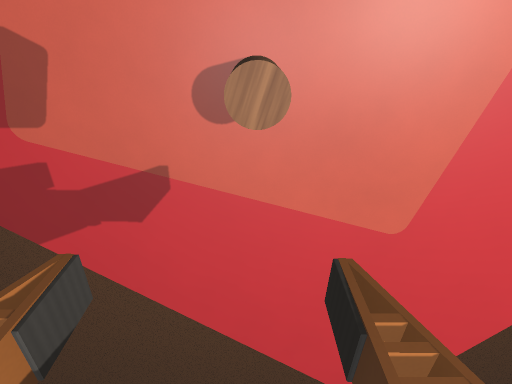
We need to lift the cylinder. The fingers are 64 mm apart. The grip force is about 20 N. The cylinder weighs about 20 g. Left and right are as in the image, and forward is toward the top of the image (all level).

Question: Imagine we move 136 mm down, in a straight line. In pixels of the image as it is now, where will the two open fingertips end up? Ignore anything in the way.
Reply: (187, 129) and (281, 132)

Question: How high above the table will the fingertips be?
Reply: -7 mm

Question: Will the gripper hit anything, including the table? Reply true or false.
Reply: true

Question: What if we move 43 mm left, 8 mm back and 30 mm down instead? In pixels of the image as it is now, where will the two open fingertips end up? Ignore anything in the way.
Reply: (17, 234) and (192, 237)

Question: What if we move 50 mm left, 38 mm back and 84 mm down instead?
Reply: (91, 219) and (202, 221)
